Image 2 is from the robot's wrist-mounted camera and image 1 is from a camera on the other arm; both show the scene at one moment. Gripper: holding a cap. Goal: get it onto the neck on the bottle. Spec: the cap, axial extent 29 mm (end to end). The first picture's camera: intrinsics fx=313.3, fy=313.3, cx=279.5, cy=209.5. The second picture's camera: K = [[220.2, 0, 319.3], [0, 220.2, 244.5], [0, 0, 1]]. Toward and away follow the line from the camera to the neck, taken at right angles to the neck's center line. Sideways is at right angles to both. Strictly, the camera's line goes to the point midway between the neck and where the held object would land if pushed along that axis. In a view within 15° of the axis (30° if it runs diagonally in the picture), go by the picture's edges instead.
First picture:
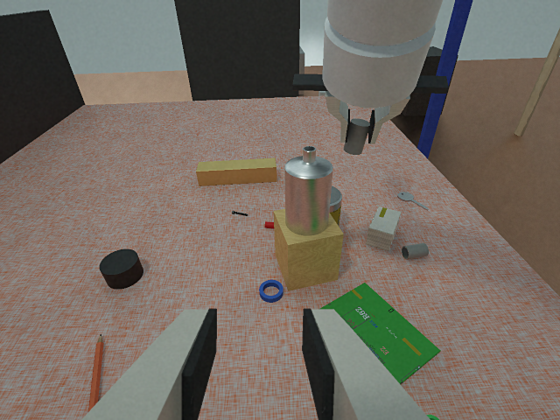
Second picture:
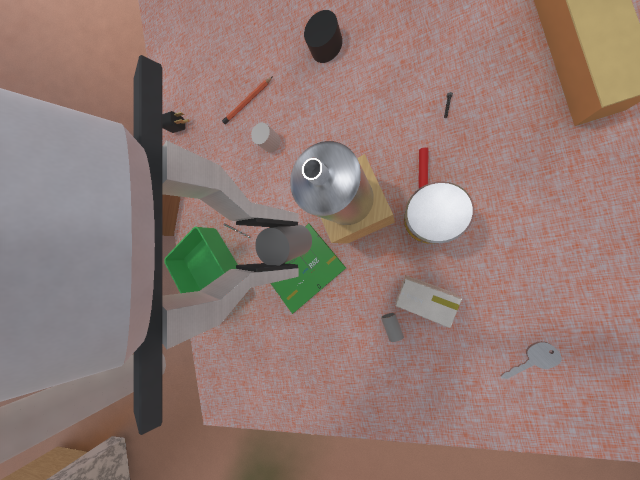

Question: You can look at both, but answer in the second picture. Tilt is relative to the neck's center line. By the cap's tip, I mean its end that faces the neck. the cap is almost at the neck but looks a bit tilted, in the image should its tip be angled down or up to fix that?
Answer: its tip should be angled down.

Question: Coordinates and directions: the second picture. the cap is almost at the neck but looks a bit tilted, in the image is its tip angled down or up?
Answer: its tip is angled up.

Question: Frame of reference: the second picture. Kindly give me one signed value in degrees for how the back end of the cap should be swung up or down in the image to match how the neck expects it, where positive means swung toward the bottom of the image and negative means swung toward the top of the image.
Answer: -7°

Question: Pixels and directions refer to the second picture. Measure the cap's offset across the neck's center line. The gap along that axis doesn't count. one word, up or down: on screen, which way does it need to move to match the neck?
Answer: up

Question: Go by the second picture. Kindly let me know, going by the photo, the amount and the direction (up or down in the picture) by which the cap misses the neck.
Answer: Down, 42.3 mm

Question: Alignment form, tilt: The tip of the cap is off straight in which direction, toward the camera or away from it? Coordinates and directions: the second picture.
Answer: The tip is off straight by 4° away from the camera.

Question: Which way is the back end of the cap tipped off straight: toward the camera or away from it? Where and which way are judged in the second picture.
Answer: The back end is tipped toward the camera.

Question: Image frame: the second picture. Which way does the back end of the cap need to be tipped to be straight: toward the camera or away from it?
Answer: The back end needs to be tipped away from the camera.
